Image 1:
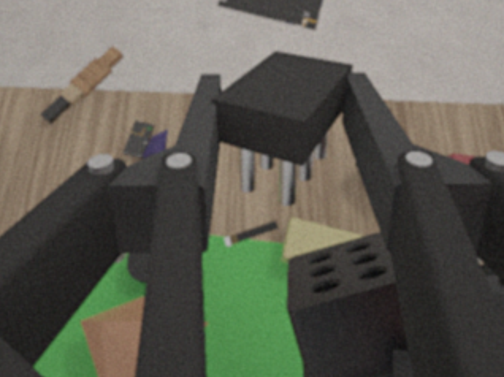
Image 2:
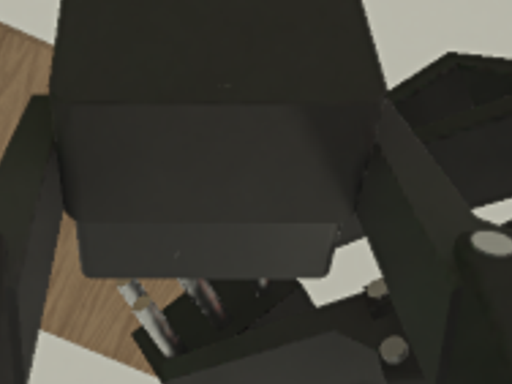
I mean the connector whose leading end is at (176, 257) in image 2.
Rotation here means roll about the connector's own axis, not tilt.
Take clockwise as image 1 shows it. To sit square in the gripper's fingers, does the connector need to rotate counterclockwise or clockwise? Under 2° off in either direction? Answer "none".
Counterclockwise

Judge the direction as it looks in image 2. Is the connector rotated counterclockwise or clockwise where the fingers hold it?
Counterclockwise

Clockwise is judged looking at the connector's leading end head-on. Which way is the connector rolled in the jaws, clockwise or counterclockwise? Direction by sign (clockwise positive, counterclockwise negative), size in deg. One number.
-28

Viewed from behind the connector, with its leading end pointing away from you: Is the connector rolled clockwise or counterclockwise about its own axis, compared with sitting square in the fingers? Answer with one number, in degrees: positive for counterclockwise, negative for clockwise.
-28
